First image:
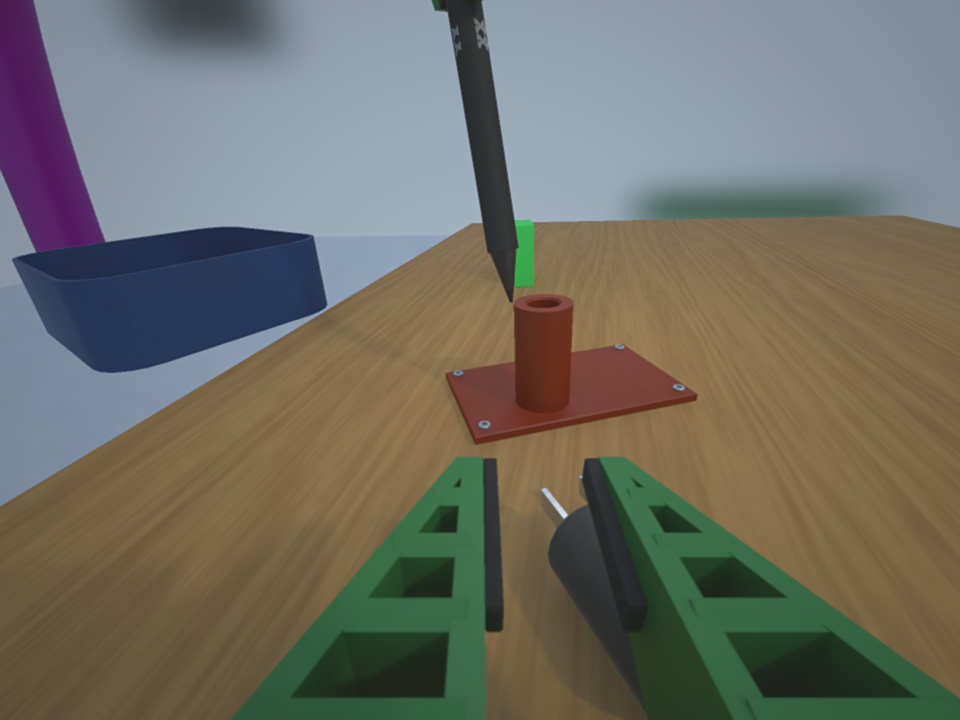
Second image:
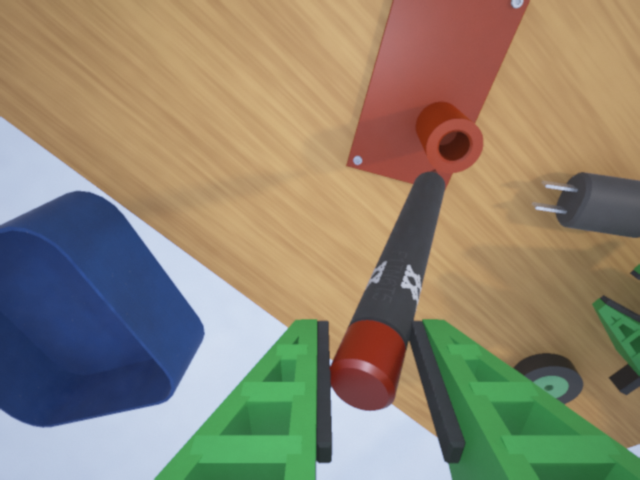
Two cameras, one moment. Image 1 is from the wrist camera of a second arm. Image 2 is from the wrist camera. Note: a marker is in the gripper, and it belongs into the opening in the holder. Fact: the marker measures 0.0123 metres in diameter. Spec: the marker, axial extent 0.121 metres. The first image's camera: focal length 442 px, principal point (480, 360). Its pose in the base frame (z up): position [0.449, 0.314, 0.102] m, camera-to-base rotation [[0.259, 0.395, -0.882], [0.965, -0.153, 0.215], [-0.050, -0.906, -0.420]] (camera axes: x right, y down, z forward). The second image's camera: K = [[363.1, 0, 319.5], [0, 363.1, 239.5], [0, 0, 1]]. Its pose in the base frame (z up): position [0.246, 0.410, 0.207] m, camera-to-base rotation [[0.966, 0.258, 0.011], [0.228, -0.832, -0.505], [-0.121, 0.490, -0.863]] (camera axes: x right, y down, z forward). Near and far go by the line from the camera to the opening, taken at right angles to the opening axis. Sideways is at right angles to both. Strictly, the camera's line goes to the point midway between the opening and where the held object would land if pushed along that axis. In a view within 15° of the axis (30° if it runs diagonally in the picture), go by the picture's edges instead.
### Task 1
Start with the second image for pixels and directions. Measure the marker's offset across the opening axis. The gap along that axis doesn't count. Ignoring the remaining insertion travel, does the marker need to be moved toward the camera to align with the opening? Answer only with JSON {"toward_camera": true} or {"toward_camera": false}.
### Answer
{"toward_camera": true}
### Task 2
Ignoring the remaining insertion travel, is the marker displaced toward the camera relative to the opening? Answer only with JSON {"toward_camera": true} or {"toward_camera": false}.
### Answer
{"toward_camera": false}
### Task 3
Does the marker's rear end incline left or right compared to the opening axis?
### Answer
Left
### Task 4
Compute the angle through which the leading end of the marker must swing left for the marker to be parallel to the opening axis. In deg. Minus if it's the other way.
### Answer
+12
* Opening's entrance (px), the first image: (543, 302)
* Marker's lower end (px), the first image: (511, 302)
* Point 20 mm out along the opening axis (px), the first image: (543, 250)
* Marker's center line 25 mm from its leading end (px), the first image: (501, 237)
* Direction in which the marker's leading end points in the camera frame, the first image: [0.17, 0.96, 0.21]
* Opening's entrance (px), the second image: (454, 147)
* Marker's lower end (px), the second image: (434, 170)
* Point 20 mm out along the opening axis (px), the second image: (465, 161)
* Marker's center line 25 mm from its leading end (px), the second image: (427, 191)
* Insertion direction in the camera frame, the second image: [0.12, -0.49, 0.86]
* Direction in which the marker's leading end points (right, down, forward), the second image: [0.36, -0.47, 0.81]
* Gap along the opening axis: 0.3 mm
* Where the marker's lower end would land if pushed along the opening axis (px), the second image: (434, 170)
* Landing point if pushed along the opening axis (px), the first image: (511, 303)
